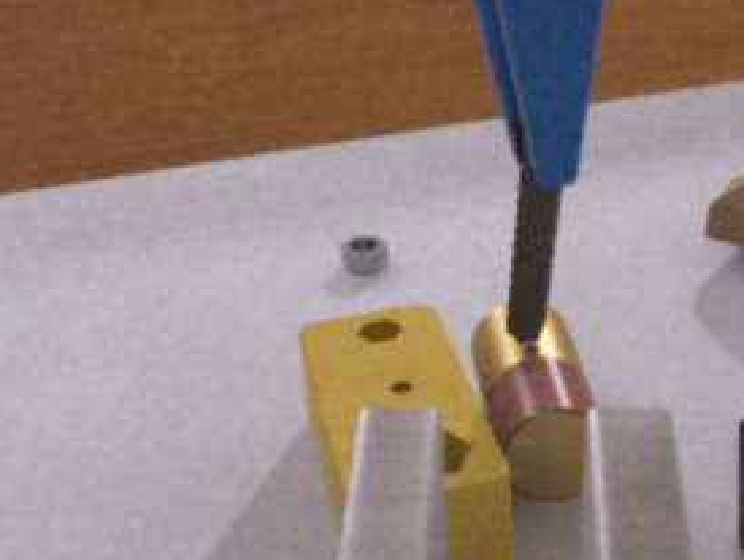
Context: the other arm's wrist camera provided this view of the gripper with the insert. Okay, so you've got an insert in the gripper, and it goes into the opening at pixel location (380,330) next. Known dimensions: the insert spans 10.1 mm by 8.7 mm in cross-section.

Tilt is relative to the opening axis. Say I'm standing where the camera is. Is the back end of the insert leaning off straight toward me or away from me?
Toward
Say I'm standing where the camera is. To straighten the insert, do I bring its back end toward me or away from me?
Away
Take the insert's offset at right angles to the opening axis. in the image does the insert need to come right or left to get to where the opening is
left
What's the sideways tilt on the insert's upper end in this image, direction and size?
Right, 4°
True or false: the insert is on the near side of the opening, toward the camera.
True
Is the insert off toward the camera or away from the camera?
toward the camera
